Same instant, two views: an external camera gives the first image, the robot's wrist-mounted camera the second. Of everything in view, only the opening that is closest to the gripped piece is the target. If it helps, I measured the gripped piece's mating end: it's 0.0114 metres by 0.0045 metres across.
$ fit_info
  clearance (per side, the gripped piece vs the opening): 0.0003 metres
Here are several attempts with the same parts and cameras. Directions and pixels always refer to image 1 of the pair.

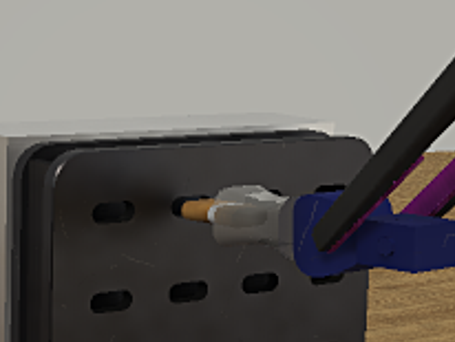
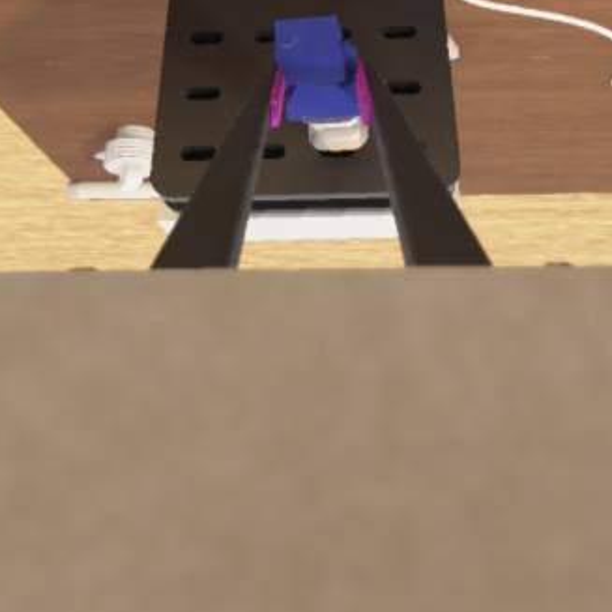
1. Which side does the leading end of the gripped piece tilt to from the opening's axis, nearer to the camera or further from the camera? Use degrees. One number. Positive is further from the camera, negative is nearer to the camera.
-4.6
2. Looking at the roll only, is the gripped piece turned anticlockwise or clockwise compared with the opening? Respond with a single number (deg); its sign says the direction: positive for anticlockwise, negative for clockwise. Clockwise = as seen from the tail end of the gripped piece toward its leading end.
0.0
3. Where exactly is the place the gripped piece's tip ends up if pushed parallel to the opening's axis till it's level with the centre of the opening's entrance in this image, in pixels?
(183, 205)

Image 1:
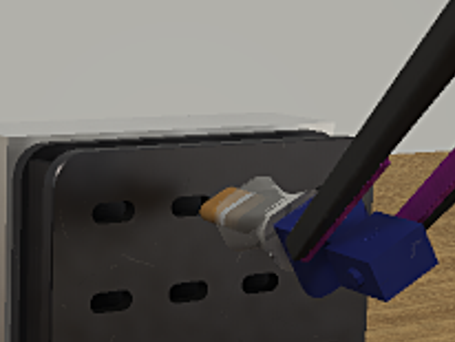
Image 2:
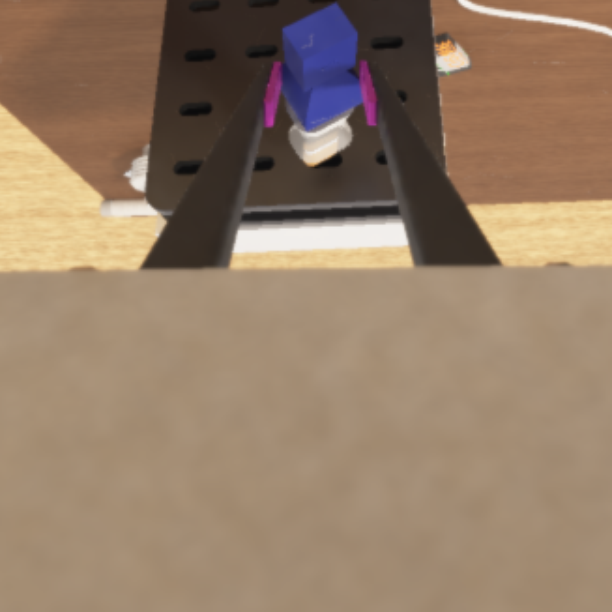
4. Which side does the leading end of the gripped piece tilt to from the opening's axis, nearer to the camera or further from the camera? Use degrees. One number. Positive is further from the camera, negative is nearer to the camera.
+6.7
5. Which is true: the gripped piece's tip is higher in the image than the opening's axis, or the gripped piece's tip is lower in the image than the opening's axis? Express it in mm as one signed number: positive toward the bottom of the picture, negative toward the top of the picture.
-2.2
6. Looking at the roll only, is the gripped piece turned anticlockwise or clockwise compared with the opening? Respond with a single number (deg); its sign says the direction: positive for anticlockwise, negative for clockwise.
+29.8
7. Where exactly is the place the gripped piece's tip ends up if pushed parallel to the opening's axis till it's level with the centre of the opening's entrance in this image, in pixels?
(191, 196)

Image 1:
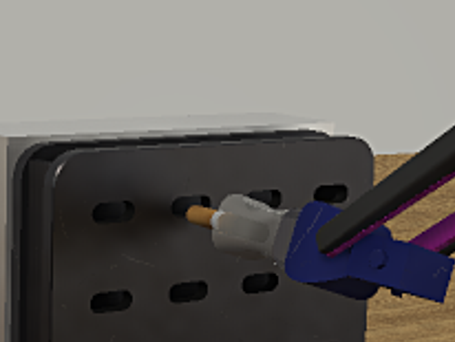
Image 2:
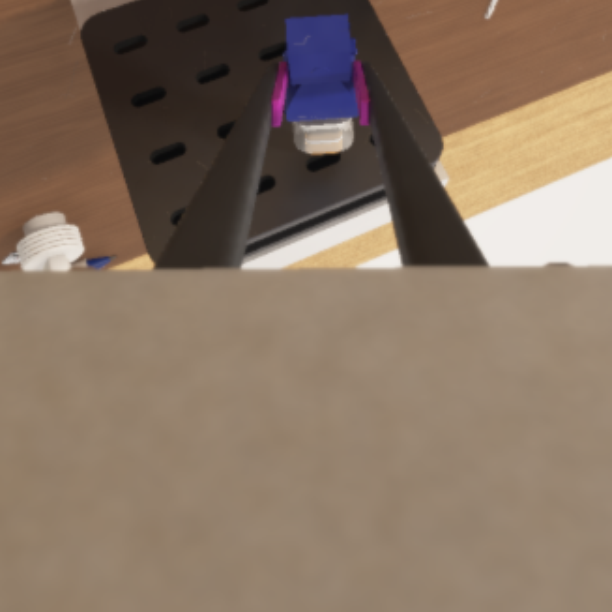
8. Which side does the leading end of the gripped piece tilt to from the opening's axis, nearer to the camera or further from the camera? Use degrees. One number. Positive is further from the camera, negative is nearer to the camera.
-1.9
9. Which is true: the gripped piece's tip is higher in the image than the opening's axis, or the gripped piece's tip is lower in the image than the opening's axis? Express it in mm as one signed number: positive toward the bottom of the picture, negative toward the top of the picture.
+2.0
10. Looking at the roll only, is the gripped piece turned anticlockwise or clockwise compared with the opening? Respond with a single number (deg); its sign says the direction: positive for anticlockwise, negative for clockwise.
-19.1
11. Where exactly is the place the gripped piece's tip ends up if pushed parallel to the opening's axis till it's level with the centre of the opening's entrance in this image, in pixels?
(188, 213)

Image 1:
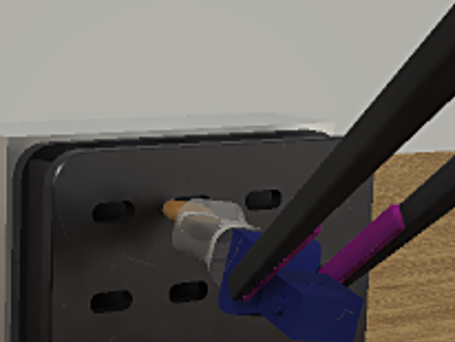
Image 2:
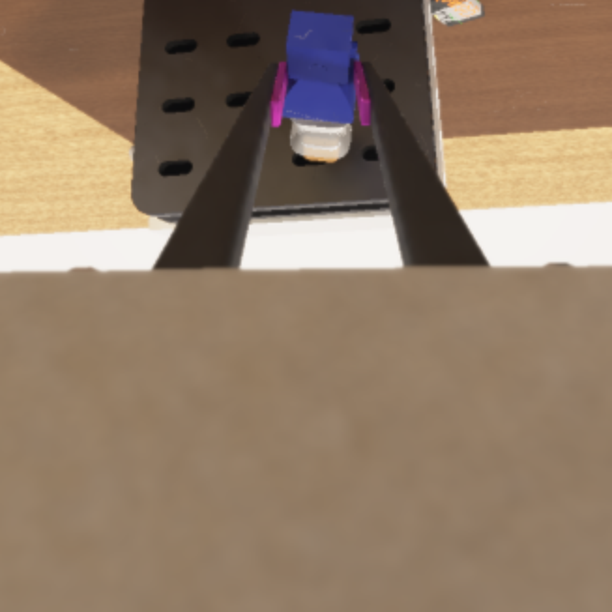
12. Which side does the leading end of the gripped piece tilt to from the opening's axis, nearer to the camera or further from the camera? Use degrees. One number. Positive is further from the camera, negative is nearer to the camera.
+9.0
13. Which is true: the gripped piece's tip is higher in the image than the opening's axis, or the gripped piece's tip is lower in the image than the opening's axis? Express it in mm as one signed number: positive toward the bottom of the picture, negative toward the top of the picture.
+1.4
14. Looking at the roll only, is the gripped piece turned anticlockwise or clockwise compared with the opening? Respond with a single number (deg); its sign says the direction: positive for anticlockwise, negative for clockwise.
-7.3
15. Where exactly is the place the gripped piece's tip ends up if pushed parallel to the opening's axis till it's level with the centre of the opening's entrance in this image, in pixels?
(177, 208)
